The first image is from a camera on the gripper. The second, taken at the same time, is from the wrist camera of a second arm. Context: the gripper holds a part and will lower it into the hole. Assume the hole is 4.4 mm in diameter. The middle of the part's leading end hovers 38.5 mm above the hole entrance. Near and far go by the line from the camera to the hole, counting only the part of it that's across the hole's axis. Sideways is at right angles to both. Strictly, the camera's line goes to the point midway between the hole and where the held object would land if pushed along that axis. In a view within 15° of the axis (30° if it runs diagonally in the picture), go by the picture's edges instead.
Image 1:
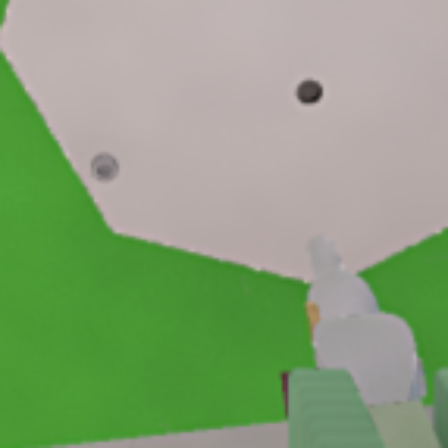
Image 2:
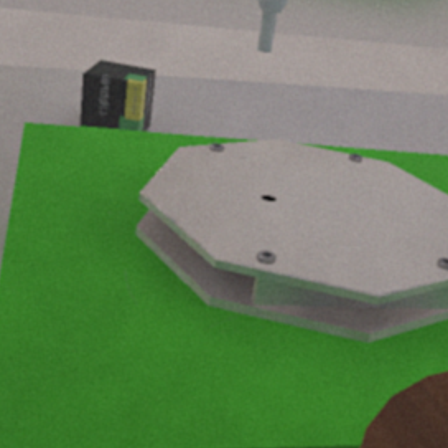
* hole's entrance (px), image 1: (309, 92)
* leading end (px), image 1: (320, 247)
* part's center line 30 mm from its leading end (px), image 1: (370, 386)
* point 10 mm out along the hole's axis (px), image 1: (320, 115)
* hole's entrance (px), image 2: (268, 198)
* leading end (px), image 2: (264, 51)
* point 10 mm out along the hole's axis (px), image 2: (274, 164)
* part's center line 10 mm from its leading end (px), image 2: (270, 11)
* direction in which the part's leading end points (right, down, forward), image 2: [-0.15, 0.89, 0.43]
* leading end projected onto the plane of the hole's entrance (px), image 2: (242, 188)
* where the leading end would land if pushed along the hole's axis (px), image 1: (277, 132)
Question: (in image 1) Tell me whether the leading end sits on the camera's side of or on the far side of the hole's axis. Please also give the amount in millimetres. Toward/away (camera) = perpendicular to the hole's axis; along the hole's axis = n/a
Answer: far side, 4.5 mm
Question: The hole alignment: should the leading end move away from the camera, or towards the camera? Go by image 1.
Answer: towards
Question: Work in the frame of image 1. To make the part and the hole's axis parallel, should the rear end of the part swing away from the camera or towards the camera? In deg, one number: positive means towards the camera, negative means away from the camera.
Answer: 0
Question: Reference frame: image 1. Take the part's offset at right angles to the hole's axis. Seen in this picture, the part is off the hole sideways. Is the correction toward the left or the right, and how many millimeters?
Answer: Toward the right, 7.3 mm
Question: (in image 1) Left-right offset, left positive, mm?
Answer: 7.3 mm
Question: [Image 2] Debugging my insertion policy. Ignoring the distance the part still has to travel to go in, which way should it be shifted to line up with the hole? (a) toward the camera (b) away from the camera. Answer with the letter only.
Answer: a
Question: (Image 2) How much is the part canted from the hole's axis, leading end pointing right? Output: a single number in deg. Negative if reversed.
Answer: 0
